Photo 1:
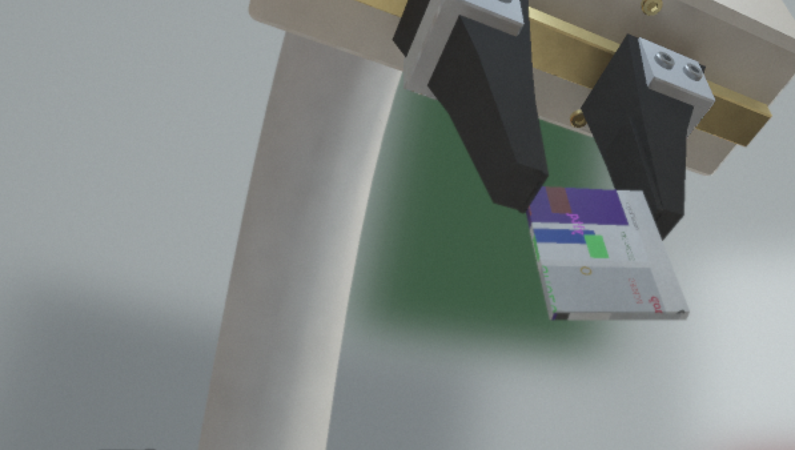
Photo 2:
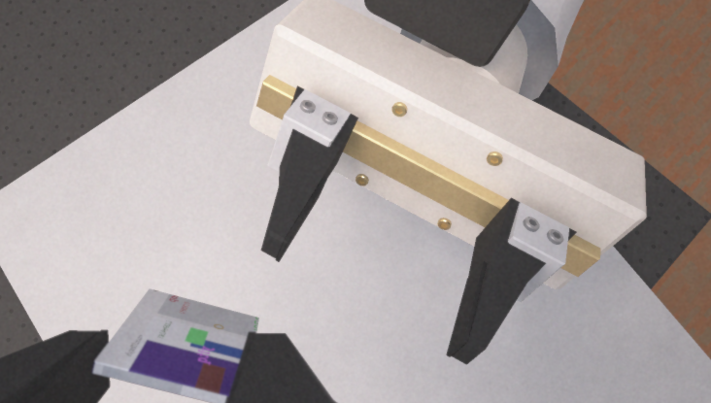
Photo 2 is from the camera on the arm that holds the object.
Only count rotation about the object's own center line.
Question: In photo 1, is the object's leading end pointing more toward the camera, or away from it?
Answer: Toward
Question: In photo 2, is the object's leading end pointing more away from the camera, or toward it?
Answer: Away
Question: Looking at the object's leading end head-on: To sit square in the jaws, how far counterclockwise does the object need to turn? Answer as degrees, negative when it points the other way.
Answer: -15
